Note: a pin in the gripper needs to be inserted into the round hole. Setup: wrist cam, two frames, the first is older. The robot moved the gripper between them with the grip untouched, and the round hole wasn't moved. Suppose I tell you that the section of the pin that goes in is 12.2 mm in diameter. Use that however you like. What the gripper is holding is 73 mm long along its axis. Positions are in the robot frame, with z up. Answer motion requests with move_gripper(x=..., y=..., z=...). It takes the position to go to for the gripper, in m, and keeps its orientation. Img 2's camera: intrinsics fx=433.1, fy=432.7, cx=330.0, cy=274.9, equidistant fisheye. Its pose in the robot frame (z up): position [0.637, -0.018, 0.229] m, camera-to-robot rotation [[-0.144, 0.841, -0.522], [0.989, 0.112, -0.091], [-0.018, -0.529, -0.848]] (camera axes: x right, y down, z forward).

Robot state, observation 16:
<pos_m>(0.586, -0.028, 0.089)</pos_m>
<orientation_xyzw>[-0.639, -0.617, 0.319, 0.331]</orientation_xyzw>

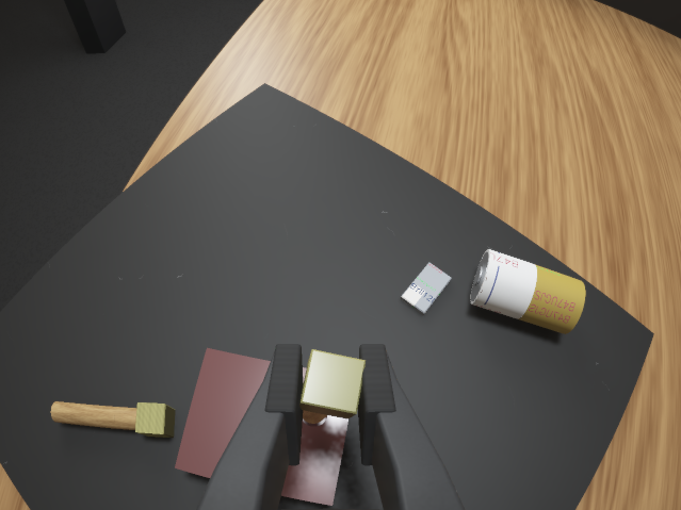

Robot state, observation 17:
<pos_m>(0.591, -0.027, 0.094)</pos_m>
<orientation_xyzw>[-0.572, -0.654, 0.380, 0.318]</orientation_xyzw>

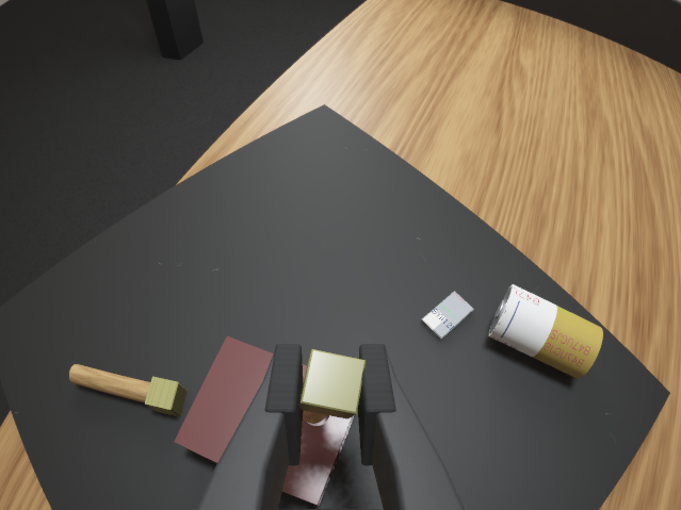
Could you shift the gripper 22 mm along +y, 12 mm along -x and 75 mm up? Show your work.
Now at (0.591, -0.027, 0.094)
Move by (-0.012, 0.022, 0.075)
x: 0.591 - 0.012 = 0.579
y: -0.027 + 0.022 = -0.005
z: 0.094 + 0.075 = 0.169
=> move_gripper(x=0.579, y=-0.005, z=0.169)
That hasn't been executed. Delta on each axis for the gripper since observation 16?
(0.005, 0.001, 0.005)
